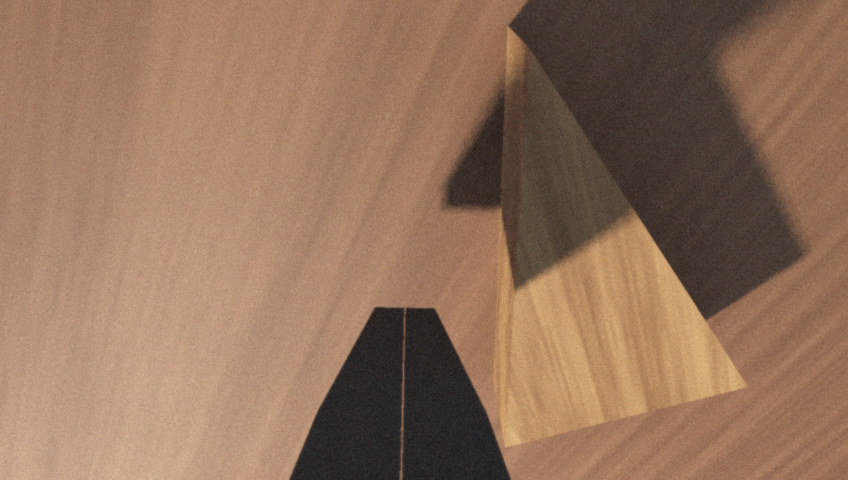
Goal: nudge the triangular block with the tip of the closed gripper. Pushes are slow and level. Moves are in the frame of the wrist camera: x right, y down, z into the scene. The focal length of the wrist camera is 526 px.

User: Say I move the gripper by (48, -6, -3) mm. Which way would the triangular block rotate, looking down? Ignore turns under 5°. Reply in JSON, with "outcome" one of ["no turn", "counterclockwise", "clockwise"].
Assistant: {"outcome": "clockwise"}

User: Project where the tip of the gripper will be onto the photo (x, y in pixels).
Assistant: (629, 289)

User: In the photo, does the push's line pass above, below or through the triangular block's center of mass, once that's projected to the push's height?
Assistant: Above it
